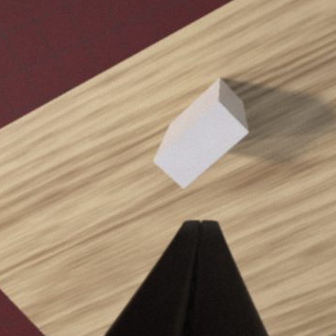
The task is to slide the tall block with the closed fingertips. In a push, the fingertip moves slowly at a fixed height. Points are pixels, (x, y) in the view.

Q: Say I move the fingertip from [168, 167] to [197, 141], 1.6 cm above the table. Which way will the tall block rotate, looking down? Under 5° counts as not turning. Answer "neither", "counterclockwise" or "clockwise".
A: counterclockwise
